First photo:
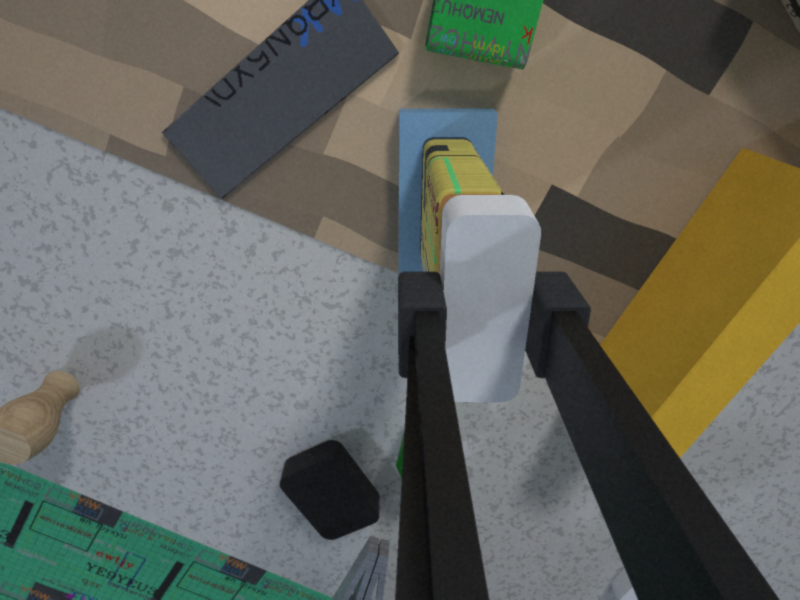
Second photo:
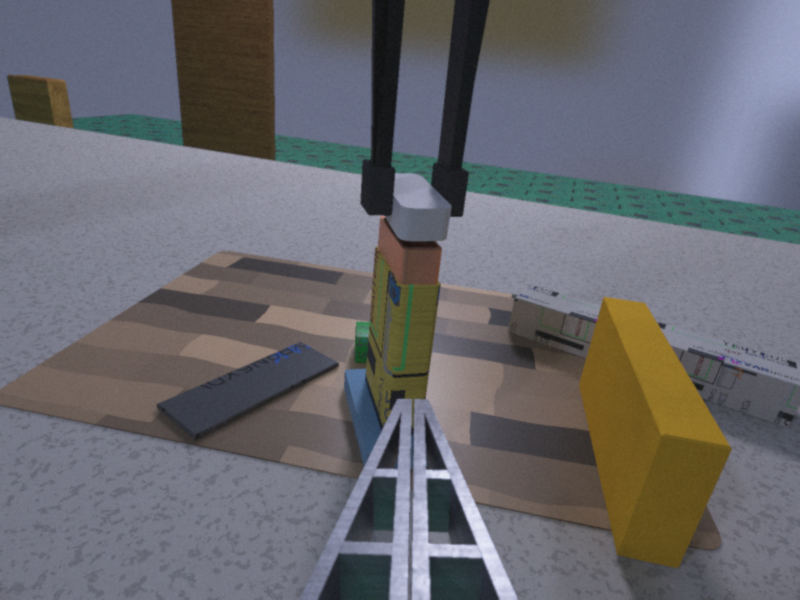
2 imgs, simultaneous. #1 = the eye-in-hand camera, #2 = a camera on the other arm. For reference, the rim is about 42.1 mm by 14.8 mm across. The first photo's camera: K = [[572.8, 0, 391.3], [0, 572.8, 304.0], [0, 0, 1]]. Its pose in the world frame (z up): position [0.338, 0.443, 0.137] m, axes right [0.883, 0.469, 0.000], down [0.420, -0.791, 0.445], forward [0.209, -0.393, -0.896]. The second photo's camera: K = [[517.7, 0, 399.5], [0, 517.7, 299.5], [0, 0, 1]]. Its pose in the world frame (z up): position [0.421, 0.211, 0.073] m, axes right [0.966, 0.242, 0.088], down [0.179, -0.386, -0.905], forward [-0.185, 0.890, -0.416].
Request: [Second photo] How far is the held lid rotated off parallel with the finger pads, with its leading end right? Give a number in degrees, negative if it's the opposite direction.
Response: 1

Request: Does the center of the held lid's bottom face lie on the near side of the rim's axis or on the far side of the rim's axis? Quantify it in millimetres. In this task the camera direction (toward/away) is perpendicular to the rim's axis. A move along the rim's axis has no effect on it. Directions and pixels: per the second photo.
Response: 3 mm to the far side

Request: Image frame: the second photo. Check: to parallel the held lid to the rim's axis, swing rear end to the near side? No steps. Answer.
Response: No
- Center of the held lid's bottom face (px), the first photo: [478, 290]
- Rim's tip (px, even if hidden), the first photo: [473, 295]
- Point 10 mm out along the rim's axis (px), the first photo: [479, 314]
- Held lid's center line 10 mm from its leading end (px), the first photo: [484, 312]
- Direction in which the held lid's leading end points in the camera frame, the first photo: [0.01, -0.49, 0.87]
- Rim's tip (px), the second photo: [408, 231]
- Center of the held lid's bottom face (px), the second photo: [408, 219]
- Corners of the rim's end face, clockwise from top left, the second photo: [379, 215], [413, 216], [443, 250], [403, 249]
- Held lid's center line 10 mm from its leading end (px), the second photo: [411, 194]
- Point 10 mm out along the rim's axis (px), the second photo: [411, 206]
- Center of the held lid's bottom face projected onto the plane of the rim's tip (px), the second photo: [408, 229]
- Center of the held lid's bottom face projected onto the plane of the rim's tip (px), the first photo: [476, 283]

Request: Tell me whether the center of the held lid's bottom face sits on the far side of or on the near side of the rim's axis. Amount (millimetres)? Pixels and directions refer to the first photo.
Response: 3 mm to the near side

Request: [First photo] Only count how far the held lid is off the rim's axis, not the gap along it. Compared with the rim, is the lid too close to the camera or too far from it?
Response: Too close
